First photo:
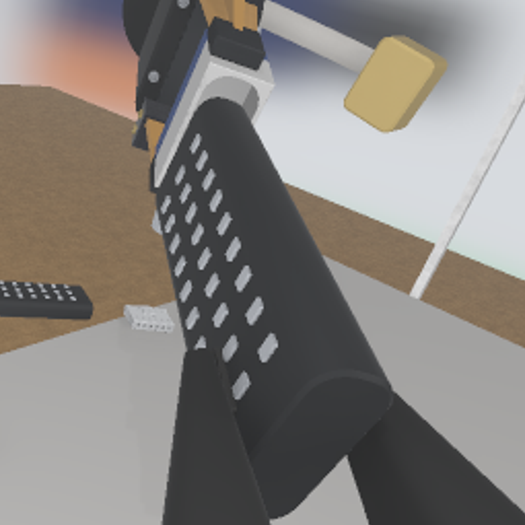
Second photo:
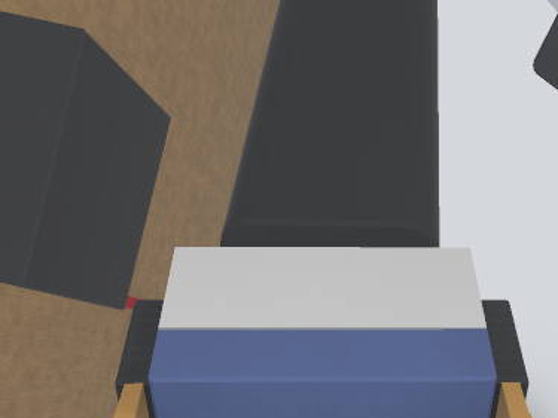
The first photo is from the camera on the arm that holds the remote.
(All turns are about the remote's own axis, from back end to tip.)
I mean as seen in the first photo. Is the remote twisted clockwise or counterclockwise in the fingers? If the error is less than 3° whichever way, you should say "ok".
clockwise
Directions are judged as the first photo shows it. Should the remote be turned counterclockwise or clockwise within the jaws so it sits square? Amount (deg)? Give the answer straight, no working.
19° counterclockwise
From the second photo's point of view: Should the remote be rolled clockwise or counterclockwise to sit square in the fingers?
clockwise
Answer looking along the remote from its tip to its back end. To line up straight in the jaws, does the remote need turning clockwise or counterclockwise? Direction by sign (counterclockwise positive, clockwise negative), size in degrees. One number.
-19
